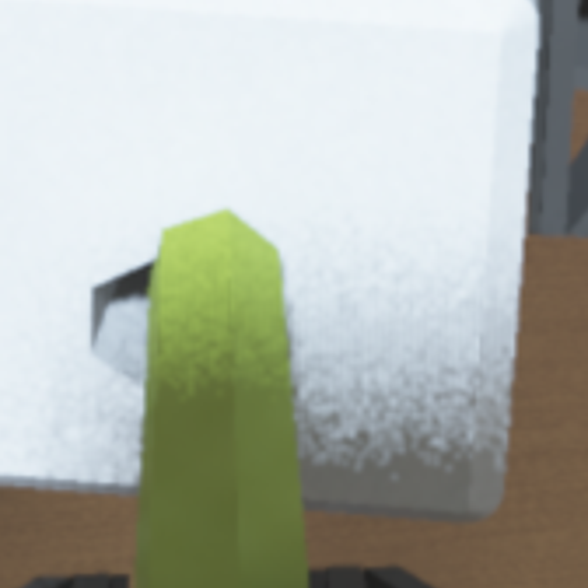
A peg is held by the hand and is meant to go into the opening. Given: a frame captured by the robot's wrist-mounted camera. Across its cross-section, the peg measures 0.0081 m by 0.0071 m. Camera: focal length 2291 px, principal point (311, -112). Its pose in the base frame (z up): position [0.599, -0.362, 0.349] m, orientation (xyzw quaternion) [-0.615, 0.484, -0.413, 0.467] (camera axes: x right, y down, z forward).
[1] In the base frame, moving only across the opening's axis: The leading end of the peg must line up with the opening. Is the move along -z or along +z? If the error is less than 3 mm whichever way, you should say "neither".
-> -z
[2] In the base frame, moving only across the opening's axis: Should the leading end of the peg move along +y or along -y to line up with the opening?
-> +y
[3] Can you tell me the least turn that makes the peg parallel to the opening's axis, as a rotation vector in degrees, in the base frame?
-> [1, -3, -8]
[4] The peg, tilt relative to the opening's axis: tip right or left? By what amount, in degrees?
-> Left, 7 degrees
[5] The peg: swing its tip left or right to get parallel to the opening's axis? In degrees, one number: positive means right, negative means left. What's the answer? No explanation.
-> 7
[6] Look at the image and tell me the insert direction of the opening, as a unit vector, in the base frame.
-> [0.99, 0.11, 0.08]
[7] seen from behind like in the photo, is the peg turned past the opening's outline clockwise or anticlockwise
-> clockwise
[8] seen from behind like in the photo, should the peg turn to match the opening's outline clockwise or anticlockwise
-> anticlockwise
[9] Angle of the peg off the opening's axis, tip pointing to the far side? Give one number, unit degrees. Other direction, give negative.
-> 5
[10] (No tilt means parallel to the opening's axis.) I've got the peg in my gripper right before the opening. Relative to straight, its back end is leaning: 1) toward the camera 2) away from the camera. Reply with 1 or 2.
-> 1
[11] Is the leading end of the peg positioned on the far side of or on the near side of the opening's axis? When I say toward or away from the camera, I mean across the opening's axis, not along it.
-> Near side
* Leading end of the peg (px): (214, 267)
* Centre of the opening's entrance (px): (156, 325)
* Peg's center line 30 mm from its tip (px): (218, 534)
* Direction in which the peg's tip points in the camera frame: [-0.05, -0.25, 0.97]
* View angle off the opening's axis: 30 degrees
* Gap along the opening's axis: 0.0014 m
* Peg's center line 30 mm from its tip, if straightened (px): (130, 562)
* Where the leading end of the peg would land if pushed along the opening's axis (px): (217, 256)
